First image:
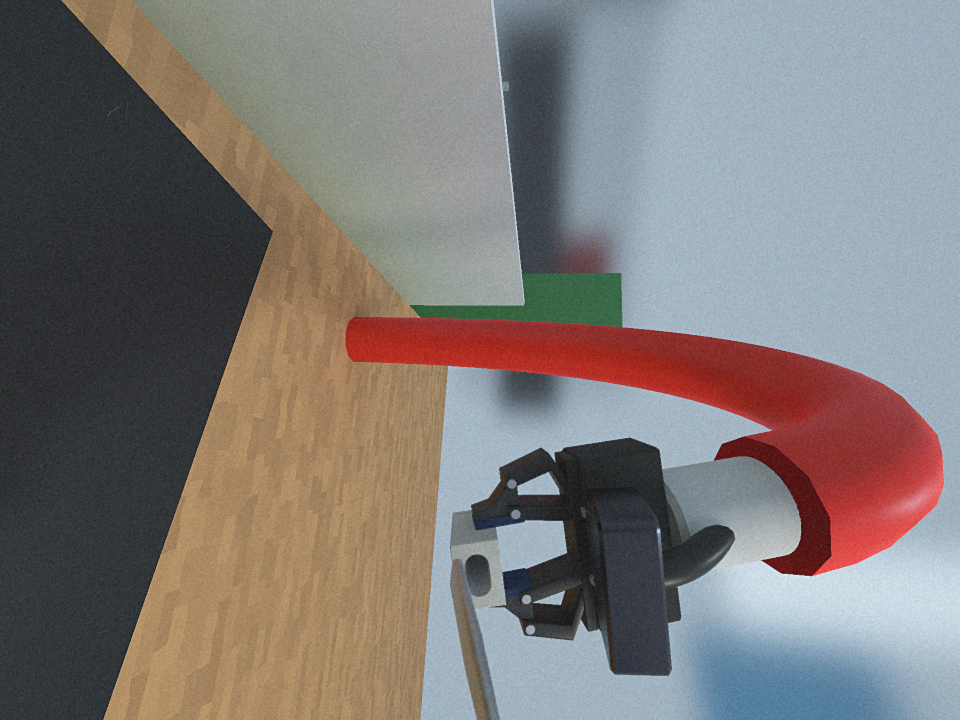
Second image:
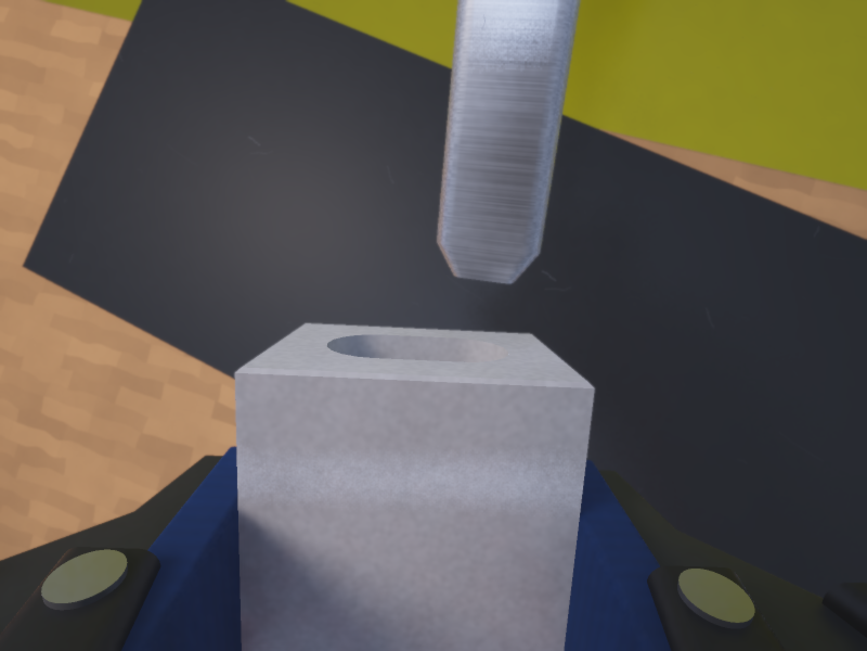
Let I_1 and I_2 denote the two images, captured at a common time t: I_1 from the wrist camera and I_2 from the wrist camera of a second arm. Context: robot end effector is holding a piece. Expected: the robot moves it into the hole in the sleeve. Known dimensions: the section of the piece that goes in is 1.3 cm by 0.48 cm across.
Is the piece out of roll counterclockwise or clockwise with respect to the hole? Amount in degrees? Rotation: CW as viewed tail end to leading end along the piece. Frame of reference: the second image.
13.1° clockwise
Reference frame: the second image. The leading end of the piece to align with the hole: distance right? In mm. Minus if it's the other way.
-7
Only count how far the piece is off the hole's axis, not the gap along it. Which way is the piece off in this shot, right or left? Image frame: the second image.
It's off to the right.
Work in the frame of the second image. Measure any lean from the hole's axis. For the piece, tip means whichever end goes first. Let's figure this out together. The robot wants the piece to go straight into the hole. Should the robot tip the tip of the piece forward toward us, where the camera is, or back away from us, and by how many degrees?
Forward toward us, 7.7 degrees.
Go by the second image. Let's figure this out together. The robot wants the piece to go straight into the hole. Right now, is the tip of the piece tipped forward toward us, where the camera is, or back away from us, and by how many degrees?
Back away from us, 7.7 degrees.
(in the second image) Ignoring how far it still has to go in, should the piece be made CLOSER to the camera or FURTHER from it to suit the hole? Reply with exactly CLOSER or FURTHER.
CLOSER
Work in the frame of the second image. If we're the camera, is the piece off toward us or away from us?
away from us
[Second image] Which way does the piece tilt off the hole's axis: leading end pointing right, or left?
left
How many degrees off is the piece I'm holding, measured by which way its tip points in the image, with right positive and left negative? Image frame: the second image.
-2.5°
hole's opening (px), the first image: [478, 575]
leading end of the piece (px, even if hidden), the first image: [455, 569]
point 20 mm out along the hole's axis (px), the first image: [479, 602]
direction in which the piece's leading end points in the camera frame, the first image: [-0.16, 0.06, 0.99]
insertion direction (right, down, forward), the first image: [-0.02, 0.01, 1.00]
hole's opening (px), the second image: [418, 346]
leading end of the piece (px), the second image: [483, 278]
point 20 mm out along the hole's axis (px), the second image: [427, 155]
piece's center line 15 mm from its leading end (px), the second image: [499, 153]
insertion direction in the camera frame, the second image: [-0.05, 0.98, 0.18]
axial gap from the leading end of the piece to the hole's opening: 7 mm
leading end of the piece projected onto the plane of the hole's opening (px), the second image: [479, 333]
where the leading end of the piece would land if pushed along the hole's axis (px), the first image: [455, 561]
